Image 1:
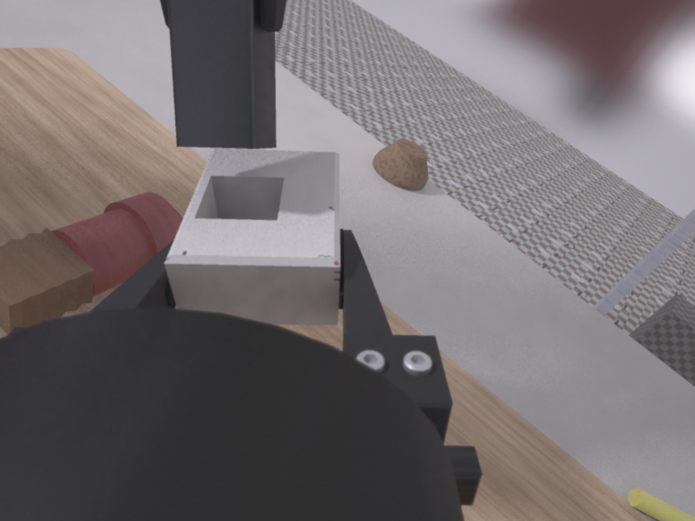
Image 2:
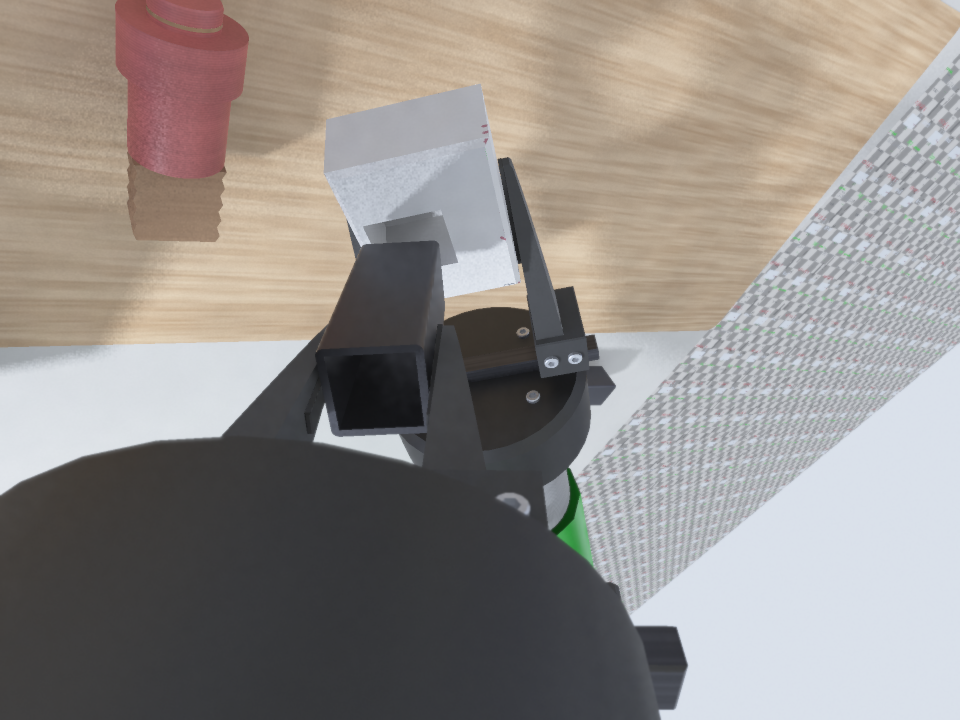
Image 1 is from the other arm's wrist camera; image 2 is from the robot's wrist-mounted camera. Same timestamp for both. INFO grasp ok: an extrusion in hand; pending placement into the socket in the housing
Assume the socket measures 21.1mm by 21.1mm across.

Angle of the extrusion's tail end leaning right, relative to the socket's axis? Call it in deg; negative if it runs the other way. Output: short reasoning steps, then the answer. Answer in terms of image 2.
Leading end at [404, 279]
50 mm back along its center line: [378, 383]
If it were straight, that would be at [411, 454]
The difference has a component of 27.8 px left
At about 4.91 px/mm, that's 27.8 / 4.91 = 5.7 mm
Its tail end leans asin(5.7 / 50) = 7° that way, so its leading end points right
So: -7

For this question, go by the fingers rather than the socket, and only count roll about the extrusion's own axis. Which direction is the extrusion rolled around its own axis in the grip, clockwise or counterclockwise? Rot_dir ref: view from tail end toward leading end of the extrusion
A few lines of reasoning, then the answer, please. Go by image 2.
Across its leading end, its midline runs from [365, 281] to [442, 276]
Square in the fingers, that would run from [365, 278] to [442, 279]
So it's rolled about 4° counterclockwise
So: counterclockwise

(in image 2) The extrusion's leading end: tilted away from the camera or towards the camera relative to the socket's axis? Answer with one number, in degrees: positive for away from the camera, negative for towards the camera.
26

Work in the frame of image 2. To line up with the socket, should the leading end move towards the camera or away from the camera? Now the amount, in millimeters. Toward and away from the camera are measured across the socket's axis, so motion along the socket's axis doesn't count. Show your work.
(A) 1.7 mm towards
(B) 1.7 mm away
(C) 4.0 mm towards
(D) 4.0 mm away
Image 2: leading end at [404, 279], socket at [412, 245]
Image 1: leading end at [229, 147], socket at [242, 196]
Let g be the gap along the axis, d the offset away from image 2's camera, and s the offset to the right in image 2
s ≈ -2.7 mm
In image 2 it looks 8.5 mm out along the axis: 0.72 g + 0.69 d + 0.01 s = 8.5
In image 1 it looks 12.8 mm out along the axis: 0.84 g - 0.49 d - 0.24 s = 12.8
Solving: g = 13.5 mm, d = -1.7 mm
So: B

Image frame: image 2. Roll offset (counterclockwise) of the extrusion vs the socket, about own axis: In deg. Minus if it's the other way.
-9
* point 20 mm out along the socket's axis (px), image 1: [233, 127]
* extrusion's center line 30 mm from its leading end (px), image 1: [225, 19]
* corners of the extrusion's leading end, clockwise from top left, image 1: [174, 146], [208, 145], [277, 147], [255, 149]
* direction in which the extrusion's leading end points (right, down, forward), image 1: [-0.03, 0.97, 0.25]
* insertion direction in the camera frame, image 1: [-0.04, 0.76, 0.65]
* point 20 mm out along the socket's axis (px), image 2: [415, 302]
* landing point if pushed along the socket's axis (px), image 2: [402, 241]
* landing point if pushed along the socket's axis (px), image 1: [235, 191]

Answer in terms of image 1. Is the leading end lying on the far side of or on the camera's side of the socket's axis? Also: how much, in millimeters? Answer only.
far side, 2.8 mm

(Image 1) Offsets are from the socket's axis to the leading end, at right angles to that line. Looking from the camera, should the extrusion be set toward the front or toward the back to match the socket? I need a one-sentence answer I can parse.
It should be set toward the front.

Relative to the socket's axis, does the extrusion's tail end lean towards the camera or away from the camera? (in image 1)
away
